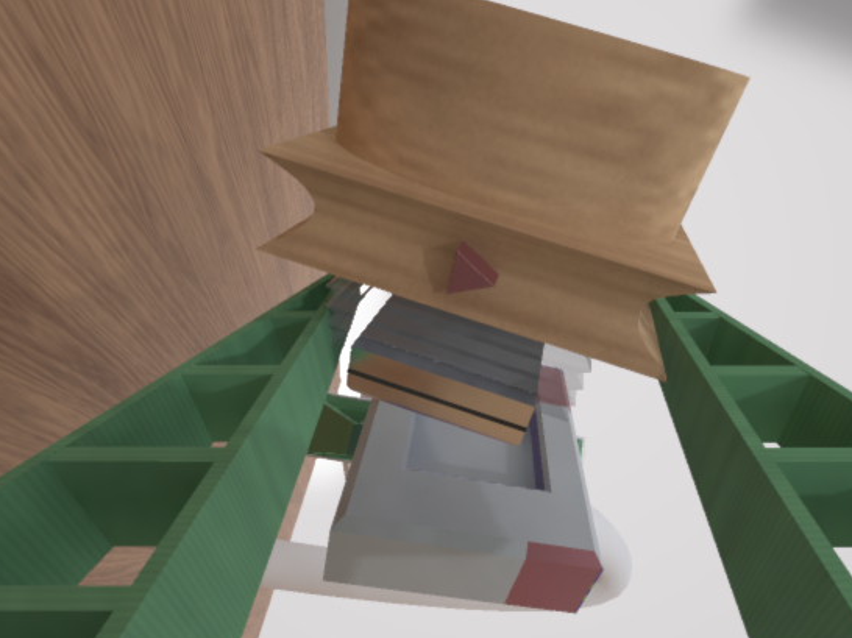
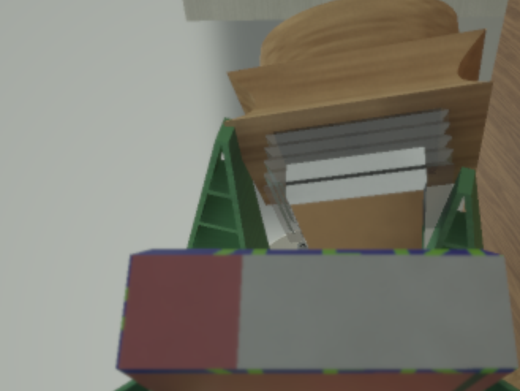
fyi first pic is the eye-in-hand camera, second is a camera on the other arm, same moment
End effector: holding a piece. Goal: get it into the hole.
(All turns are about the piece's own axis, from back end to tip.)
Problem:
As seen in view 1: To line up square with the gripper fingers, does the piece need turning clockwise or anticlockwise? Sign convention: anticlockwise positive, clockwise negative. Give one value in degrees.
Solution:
+11

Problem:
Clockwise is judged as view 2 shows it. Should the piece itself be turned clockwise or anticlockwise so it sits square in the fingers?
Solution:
Clockwise

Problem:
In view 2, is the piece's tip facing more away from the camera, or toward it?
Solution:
Toward

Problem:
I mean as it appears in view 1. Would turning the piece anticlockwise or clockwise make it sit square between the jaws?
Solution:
Anticlockwise

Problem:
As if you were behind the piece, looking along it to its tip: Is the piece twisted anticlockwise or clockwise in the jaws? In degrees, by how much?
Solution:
Clockwise, 11°
